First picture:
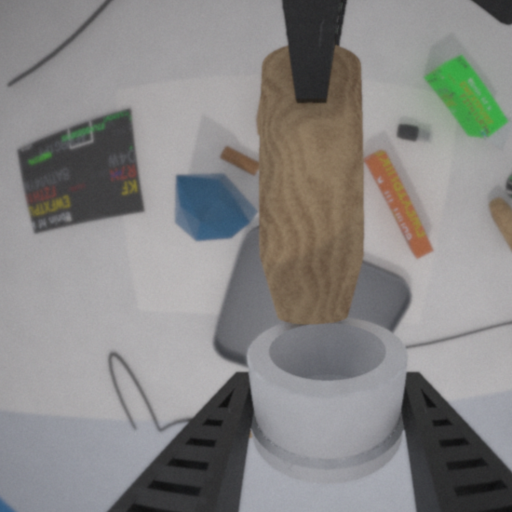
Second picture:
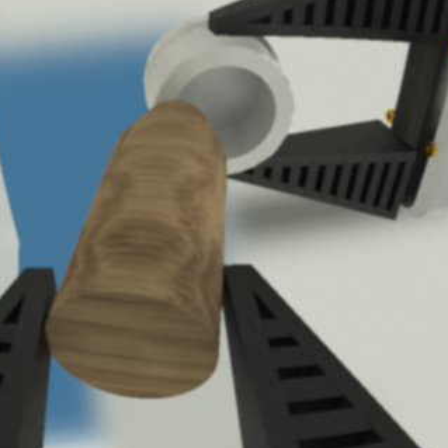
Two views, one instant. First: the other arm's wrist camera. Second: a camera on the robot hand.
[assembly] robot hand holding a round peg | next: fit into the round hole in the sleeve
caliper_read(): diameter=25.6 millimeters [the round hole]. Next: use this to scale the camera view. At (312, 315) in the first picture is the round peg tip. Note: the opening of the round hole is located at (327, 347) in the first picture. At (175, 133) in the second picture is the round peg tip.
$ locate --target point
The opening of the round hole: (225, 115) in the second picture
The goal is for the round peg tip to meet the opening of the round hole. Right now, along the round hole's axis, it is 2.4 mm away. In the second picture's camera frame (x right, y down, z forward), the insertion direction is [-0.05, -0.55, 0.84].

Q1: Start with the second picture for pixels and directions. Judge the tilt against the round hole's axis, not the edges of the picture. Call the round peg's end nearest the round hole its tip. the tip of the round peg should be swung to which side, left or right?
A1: left

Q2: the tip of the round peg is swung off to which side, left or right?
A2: right

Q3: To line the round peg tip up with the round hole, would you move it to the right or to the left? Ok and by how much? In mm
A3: Right, 12.7 mm
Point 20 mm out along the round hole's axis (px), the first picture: (327, 257)
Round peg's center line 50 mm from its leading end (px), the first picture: (311, 115)
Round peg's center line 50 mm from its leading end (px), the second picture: (144, 282)
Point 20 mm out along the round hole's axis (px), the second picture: (240, 157)
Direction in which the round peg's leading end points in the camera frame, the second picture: [0.13, -0.55, 0.83]
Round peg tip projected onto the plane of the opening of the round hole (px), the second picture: (175, 128)
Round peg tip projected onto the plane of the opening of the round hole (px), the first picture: (312, 324)

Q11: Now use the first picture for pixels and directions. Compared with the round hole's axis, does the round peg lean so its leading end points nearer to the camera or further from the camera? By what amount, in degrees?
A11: Nearer, 10°
